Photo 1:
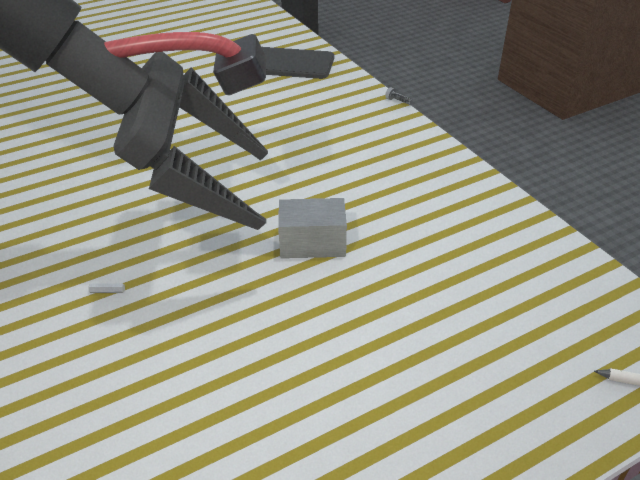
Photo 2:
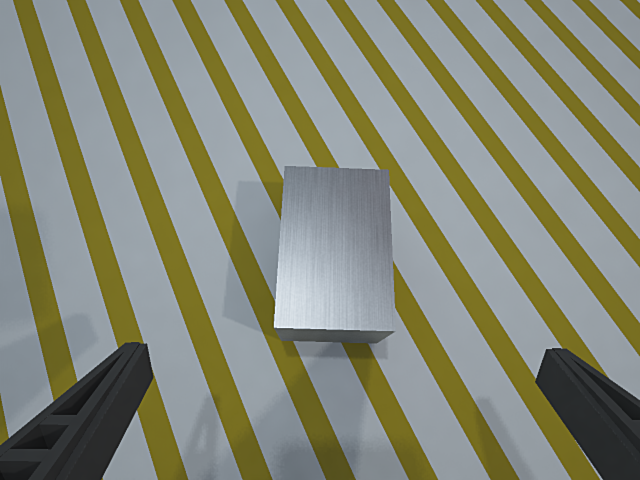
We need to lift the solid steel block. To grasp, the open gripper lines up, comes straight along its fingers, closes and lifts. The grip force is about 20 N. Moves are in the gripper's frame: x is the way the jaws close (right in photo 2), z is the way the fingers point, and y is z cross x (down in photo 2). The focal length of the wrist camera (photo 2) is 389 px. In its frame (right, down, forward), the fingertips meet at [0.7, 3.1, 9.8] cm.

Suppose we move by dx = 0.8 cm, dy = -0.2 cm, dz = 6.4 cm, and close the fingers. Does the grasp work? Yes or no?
Yes

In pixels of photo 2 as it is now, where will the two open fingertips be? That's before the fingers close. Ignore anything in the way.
[233, 244] and [477, 249]
